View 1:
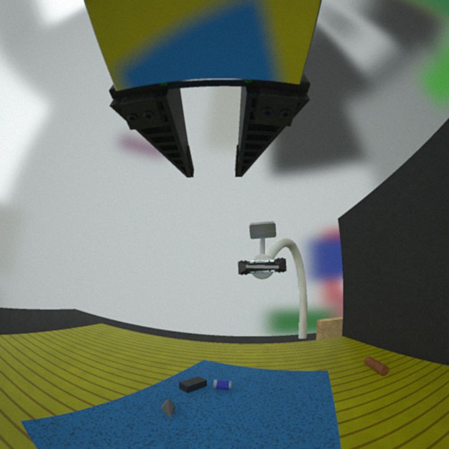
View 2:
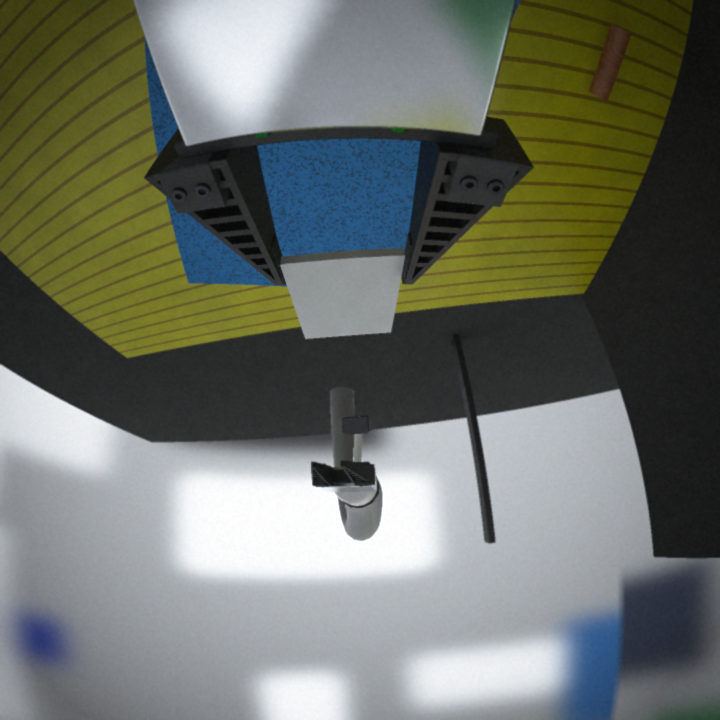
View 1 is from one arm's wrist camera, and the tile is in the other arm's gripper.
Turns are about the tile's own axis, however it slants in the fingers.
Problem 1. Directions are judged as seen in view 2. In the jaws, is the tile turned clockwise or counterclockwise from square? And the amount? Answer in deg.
counterclockwise, 4.7°

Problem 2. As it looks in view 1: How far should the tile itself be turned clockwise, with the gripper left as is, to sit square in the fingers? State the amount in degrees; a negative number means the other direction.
-4.7

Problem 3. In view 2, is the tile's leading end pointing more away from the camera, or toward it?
away

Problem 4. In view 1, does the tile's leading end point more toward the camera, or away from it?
toward
